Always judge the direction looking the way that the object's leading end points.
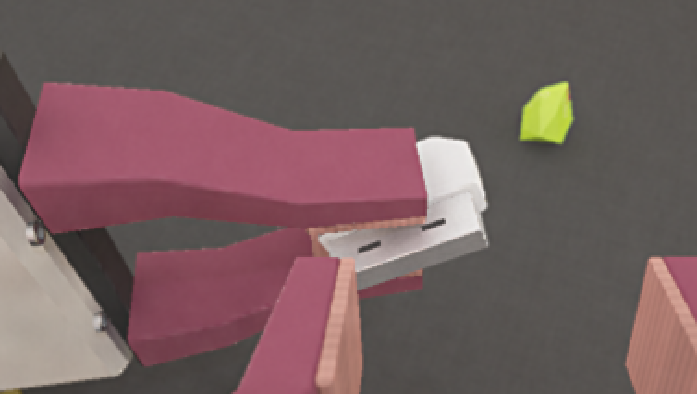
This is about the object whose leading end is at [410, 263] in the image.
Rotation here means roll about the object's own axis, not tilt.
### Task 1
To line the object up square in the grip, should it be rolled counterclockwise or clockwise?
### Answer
counterclockwise
